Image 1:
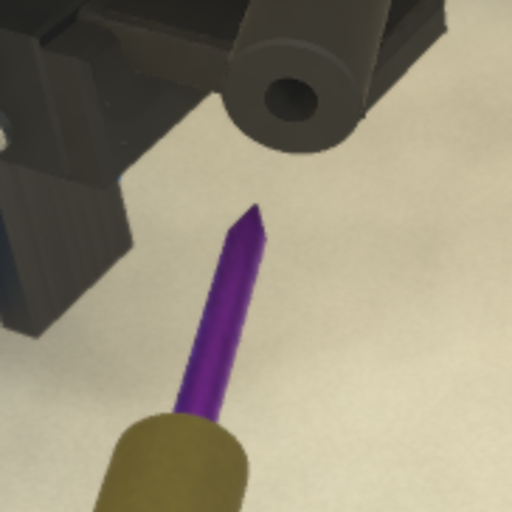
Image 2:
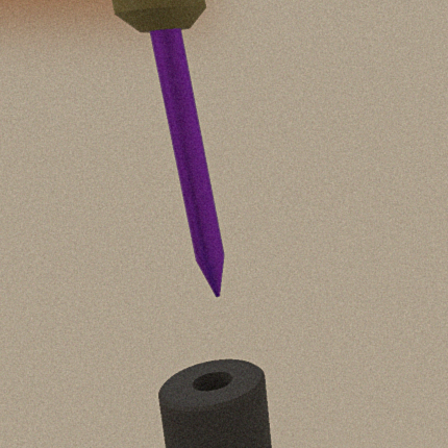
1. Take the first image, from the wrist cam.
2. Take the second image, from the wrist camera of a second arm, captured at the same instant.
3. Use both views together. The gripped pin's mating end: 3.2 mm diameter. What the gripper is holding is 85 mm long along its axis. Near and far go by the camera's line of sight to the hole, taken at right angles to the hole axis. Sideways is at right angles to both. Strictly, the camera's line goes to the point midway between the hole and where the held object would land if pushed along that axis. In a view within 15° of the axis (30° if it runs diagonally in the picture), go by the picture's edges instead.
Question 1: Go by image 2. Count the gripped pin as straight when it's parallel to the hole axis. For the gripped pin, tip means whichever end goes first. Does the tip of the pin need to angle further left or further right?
Further left
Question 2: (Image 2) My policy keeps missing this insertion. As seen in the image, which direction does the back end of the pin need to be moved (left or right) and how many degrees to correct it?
Right, 4.2 degrees
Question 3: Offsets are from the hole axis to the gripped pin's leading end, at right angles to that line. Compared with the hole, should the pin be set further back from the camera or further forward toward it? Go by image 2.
Further back
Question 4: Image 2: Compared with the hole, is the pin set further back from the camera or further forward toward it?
Further forward
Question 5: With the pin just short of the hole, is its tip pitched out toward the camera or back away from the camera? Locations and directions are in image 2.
Out toward the camera
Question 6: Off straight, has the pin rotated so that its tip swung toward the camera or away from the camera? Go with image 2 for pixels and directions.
Toward the camera
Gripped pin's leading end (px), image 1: (255, 205)
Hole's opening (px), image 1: (291, 100)
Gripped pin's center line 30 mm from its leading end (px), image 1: (186, 445)
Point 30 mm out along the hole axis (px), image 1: (215, 341)
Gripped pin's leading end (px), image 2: (217, 296)
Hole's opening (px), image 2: (212, 381)
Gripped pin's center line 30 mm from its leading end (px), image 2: (165, 31)
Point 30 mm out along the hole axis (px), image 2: (183, 136)
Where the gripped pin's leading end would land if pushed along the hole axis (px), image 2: (227, 385)
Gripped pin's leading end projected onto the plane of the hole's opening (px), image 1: (282, 121)
